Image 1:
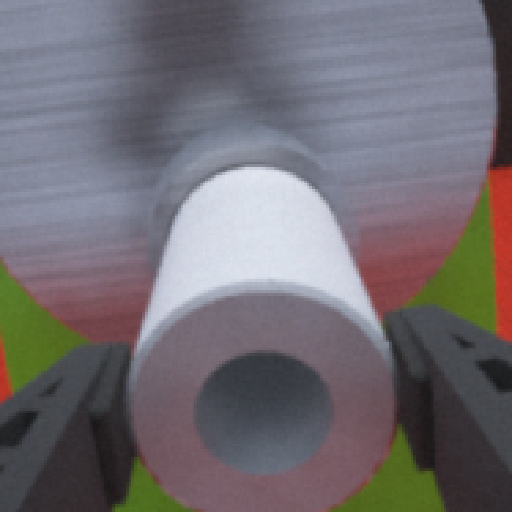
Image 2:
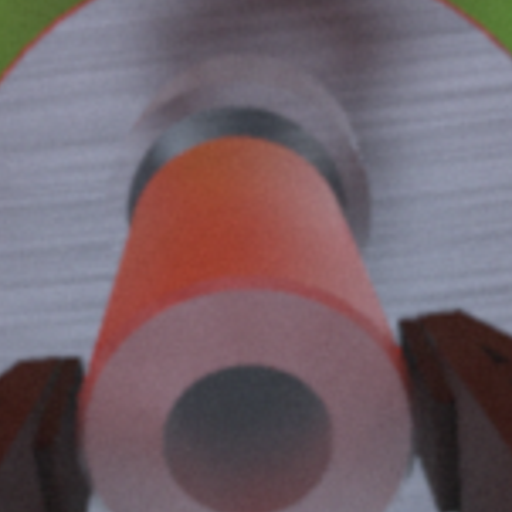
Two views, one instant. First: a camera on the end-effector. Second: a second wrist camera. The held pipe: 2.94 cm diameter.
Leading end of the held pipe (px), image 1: [255, 251]
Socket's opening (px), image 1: [254, 250]

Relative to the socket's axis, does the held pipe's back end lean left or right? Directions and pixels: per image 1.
Left

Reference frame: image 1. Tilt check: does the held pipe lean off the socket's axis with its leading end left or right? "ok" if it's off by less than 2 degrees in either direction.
Right

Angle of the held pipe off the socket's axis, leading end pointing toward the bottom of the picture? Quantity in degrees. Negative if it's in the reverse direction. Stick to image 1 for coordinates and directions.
-1
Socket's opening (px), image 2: [237, 215]
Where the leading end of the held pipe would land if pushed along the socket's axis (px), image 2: [239, 226]
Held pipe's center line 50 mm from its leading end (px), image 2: [245, 387]
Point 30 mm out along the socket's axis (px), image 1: [267, 302]
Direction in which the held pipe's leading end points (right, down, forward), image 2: [0.00, -0.16, 0.99]
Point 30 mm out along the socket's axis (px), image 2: [227, 284]
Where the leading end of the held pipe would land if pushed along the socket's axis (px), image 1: [252, 241]
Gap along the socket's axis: 7.5 mm
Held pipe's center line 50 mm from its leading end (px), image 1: [261, 370]
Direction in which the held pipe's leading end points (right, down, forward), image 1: [0.00, -0.16, 0.99]
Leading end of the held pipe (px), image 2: [237, 242]
